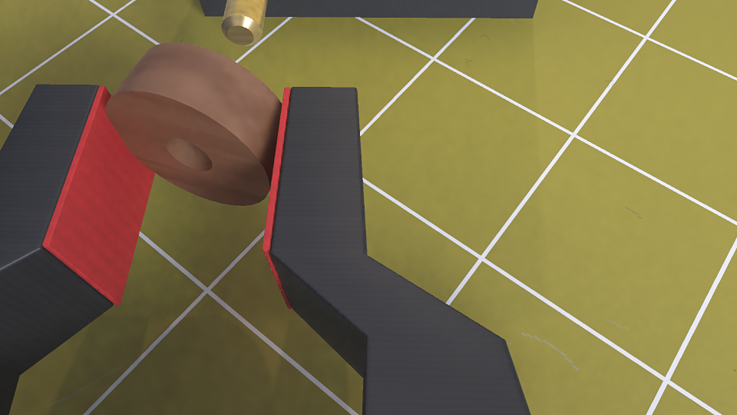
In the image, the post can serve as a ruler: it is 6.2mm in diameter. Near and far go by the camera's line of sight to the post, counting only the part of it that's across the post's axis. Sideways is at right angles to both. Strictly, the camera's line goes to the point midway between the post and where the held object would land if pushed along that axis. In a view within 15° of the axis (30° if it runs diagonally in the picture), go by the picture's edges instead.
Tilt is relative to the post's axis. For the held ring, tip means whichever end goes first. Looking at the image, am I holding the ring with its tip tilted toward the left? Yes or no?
No
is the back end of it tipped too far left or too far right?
left
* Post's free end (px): (240, 35)
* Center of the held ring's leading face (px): (219, 107)
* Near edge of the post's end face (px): (242, 26)
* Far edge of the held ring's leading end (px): (213, 146)
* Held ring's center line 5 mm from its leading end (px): (202, 133)
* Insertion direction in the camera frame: [0.03, -0.87, 0.49]
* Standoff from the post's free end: 14.7 mm
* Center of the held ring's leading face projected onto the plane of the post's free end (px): (234, 32)
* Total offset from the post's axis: 1.0 mm
